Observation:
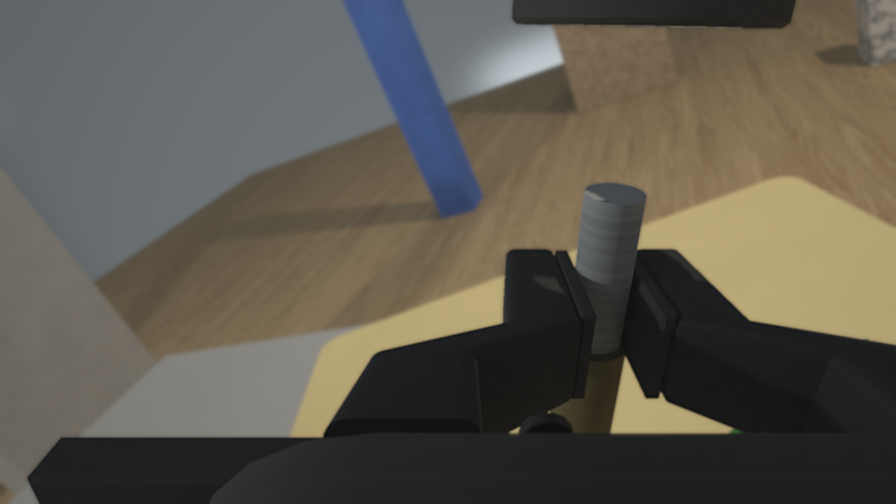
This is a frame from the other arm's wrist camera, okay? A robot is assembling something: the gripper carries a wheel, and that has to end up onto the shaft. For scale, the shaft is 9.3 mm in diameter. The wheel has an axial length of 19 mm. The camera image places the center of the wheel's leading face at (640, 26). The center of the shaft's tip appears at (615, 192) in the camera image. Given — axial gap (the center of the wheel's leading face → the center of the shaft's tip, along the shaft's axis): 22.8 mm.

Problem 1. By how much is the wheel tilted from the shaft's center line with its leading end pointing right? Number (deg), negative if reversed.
1

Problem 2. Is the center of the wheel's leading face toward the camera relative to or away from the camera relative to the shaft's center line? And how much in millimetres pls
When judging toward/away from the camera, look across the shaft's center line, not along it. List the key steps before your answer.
Leading end at (640, 26), shaft at (615, 192)
Gap along the axis ≈ 22.8 mm
Pushed straight on, it lands at (619, 167)
Its miss has a component of 25.4 px away from the camera
Scale that way ≈ 2.01 px/mm
Offset = 25.4 / 2.01 = 12.6 mm
Answer: Away, 12.6 mm

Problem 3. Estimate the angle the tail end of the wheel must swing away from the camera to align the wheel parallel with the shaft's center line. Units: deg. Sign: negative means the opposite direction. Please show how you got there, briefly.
If it were straight, the wheel would be seen about 85° from end-on
It's seen about 90° from end-on
Its tail end leans 90 - 85 = 5° away from the camera, so its leading end points toward the camera
Answer: -5

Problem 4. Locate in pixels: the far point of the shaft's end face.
(616, 183)

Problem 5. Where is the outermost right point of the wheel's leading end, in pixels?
(786, 28)

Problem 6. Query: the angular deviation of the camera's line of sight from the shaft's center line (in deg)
70°

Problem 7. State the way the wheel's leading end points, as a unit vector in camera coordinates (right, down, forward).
[-0.02, 0.92, 0.38]
